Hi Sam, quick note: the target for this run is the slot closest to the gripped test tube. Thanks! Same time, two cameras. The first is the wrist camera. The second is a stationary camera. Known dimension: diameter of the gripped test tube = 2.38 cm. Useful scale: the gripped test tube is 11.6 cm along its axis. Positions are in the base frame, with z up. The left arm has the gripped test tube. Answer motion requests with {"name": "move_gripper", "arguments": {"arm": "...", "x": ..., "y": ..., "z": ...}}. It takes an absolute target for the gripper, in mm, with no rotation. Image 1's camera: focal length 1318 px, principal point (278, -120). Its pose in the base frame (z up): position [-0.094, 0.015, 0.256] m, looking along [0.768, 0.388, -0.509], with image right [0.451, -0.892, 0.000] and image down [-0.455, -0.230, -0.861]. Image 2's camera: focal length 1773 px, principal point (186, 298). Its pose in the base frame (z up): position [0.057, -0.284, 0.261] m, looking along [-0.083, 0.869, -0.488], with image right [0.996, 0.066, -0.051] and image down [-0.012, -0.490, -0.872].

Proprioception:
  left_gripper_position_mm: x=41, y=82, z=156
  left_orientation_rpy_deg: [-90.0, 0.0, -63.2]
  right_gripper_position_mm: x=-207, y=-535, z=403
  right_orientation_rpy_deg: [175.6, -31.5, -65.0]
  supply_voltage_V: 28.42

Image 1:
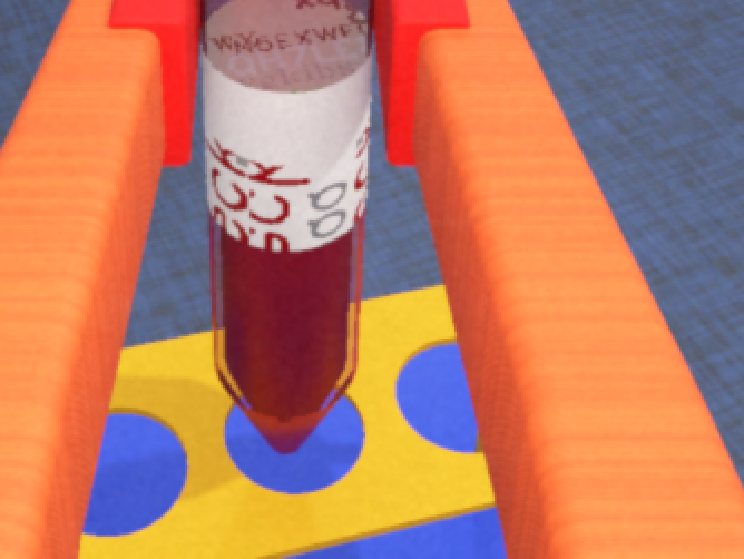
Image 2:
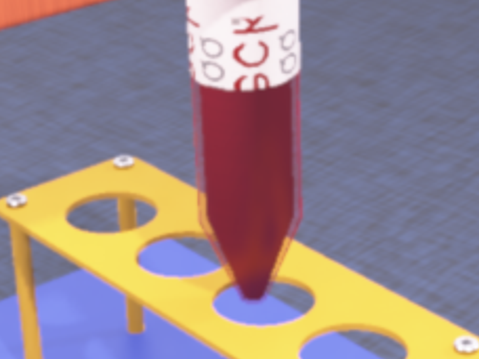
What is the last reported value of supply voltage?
28.42 V
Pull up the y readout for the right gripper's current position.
-535 mm
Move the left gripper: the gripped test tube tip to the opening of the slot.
{"name": "move_gripper", "arguments": {"arm": "left", "x": 43, "y": 81, "z": 156}}
